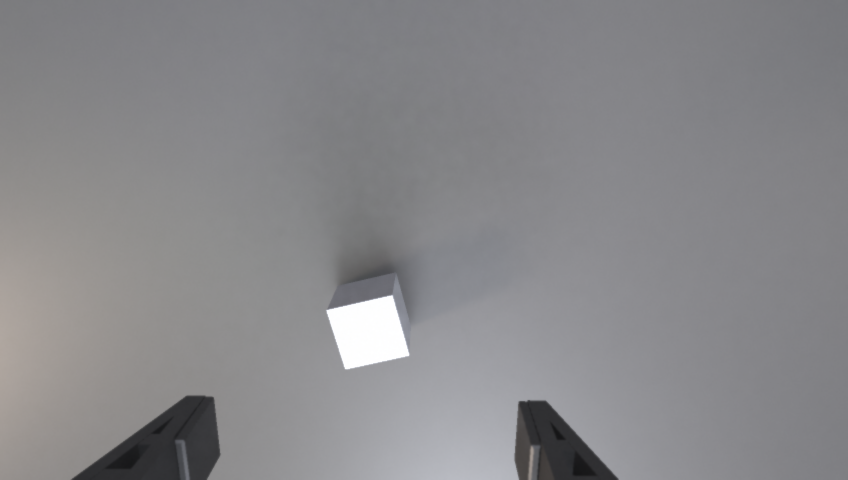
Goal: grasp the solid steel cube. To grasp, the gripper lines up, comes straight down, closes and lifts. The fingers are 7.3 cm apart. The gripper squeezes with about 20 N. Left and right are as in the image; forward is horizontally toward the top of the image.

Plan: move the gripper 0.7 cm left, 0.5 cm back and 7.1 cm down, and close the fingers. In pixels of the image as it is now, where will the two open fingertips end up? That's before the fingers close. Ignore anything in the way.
(270, 321) and (465, 324)

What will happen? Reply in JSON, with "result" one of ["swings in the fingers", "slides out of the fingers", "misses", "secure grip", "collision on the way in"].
{"result": "secure grip"}

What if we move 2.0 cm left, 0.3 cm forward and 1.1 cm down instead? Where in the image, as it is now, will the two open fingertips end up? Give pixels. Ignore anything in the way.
(156, 388) and (433, 392)

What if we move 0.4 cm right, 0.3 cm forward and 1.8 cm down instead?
(255, 377) and (520, 381)
